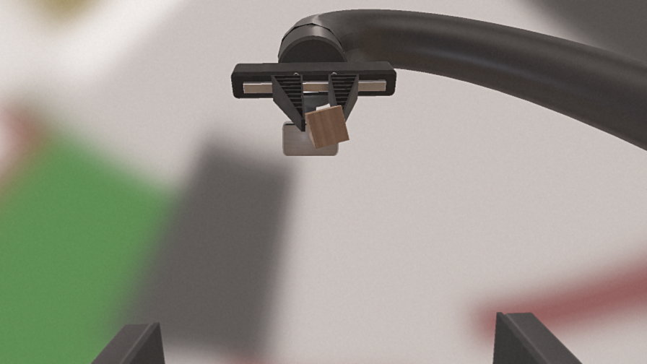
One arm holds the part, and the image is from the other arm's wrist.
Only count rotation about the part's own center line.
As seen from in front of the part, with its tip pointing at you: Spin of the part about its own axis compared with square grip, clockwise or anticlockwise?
Anticlockwise
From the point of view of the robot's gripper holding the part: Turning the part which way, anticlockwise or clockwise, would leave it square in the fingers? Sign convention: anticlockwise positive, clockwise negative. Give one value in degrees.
13
